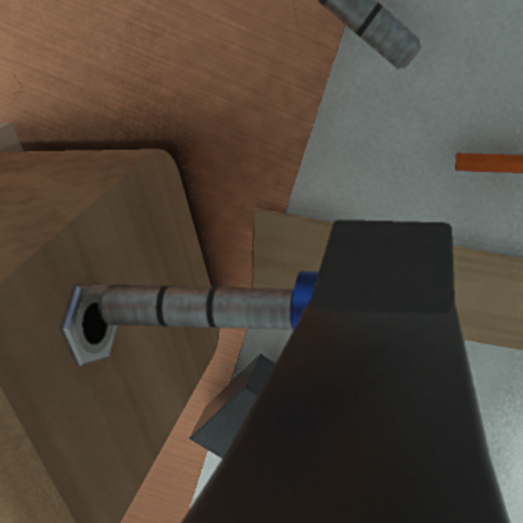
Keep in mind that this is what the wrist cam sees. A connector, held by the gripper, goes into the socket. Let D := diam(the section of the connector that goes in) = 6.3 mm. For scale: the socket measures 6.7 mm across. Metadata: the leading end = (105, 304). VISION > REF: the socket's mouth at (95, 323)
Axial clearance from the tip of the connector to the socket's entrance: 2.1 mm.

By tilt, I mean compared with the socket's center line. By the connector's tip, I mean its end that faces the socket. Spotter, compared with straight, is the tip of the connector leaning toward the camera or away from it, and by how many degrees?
Toward the camera, 5°
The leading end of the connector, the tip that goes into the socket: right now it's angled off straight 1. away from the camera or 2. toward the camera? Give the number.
2
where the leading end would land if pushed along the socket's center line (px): (92, 304)
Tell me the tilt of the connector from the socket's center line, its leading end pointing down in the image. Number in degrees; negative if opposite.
-1
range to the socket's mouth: 11.4 cm
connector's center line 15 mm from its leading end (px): (203, 306)
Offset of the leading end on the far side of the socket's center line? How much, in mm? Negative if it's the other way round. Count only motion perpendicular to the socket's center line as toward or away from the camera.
-0.7
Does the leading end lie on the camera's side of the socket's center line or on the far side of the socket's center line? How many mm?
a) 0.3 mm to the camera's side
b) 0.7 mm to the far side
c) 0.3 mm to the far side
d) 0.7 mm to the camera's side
d
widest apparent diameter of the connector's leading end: 29 px
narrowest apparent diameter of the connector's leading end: 14 px
